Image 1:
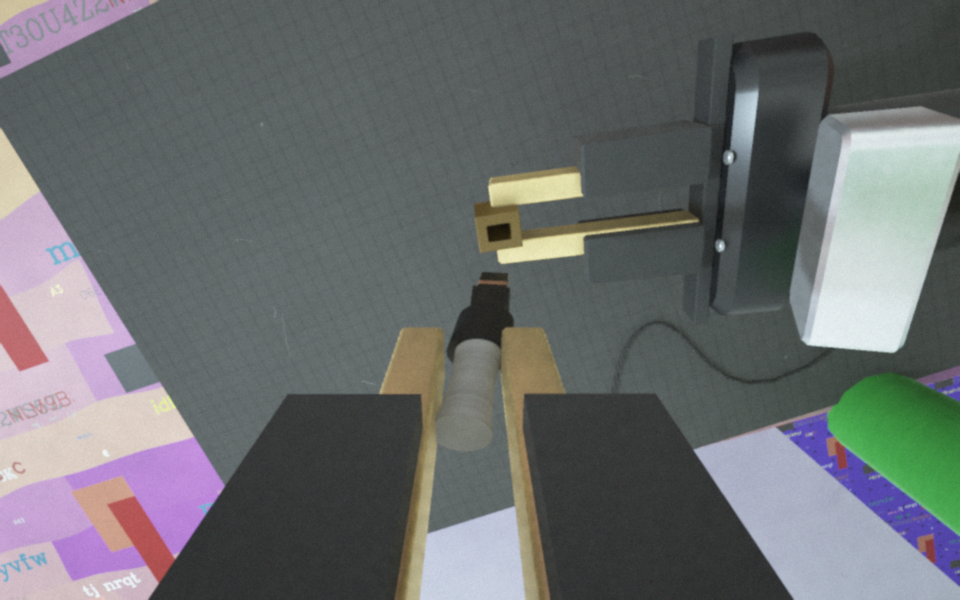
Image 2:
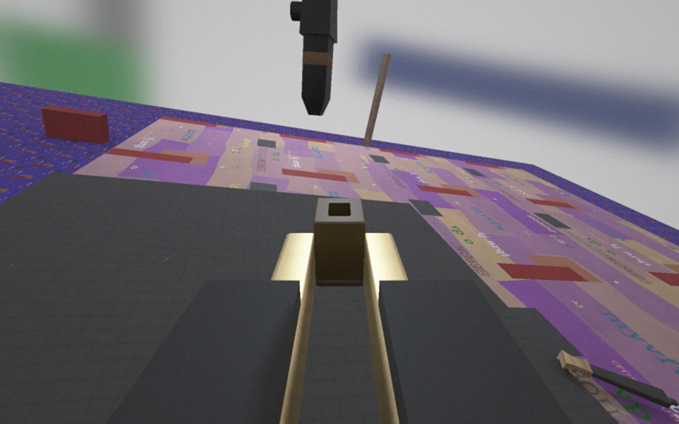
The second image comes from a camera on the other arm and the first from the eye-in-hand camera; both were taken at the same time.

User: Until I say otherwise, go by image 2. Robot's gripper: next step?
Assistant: Swing the held part's back end 4.5° left and 6.9° towards the camera, pivoting on its tip. Twist it 8.8° counterclockwise, as seen from its back end. Move the held part 0.0066 m right and 0.0041 m towards the camera. Then push it straight in.
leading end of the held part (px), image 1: (495, 276)
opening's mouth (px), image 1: (499, 232)
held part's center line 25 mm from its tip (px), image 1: (489, 305)
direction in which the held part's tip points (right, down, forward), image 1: [0.11, -0.39, 0.92]
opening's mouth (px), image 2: (339, 209)
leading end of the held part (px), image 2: (315, 115)
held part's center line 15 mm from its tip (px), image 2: (318, 57)
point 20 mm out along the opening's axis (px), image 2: (339, 145)
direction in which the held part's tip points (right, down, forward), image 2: [-0.07, 0.94, 0.32]
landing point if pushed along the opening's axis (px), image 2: (318, 204)
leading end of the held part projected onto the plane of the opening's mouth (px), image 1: (492, 249)
